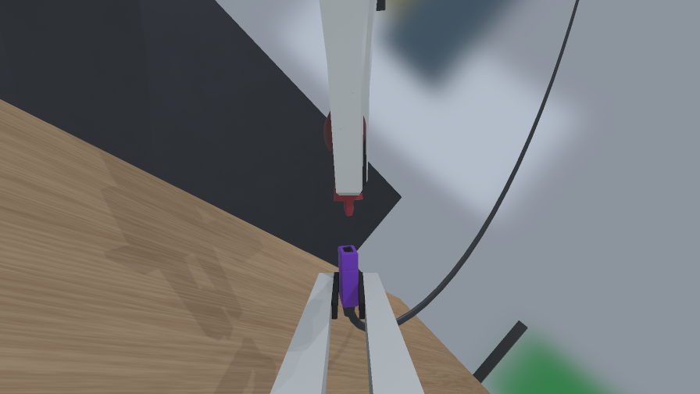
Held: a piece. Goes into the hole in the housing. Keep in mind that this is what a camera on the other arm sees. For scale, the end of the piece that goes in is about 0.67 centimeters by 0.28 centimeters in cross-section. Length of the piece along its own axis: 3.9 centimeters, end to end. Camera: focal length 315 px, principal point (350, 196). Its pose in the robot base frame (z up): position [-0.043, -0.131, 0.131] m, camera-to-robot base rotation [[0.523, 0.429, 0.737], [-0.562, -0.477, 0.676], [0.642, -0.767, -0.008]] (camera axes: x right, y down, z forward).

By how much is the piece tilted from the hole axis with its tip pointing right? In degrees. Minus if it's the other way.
2

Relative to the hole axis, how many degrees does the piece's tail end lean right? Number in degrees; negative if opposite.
-2

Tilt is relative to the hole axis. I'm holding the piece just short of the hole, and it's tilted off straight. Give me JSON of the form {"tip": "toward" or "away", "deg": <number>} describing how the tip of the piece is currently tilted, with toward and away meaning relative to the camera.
{"tip": "toward", "deg": 7}

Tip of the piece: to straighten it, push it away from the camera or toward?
Away

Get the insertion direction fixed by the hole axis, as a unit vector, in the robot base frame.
[0.56, -0.37, -0.74]

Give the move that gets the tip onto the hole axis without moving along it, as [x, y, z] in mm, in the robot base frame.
[8.5, 10.8, 1.0]

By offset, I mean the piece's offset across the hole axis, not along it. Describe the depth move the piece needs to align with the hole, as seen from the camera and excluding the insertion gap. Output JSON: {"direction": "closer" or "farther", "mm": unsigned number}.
{"direction": "farther", "mm": 13.7}
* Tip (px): (349, 215)
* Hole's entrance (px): (347, 249)
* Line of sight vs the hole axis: 71 degrees
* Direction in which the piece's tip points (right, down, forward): [0.06, 1.00, 0.04]
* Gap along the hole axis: 17.9 mm
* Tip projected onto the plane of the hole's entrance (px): (349, 261)
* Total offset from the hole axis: 13.8 mm
